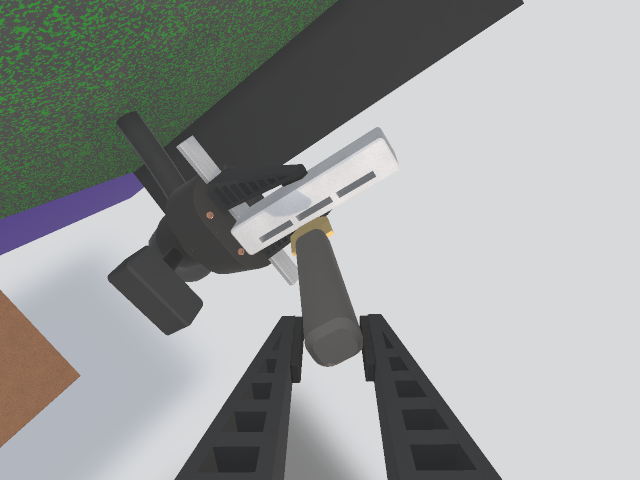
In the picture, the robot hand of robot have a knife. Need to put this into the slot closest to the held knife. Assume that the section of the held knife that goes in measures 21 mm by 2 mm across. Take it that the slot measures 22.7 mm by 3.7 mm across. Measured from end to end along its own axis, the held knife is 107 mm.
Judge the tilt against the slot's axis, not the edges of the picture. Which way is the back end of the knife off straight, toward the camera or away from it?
Toward the camera, by 11°.
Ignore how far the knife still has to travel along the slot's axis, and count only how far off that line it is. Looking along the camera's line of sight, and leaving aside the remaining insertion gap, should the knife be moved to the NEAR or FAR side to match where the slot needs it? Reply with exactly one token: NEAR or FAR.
NEAR
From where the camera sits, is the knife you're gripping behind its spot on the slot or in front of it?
Behind
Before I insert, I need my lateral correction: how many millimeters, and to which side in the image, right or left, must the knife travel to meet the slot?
1.2 mm, right
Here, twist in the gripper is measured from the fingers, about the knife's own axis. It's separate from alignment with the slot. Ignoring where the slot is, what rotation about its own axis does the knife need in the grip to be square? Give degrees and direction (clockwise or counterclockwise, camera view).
27° clockwise
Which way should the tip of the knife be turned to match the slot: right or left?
Right
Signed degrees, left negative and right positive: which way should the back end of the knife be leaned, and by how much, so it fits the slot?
-8°
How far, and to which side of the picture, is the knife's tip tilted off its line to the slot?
8° to the left
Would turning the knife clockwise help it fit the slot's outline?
No.
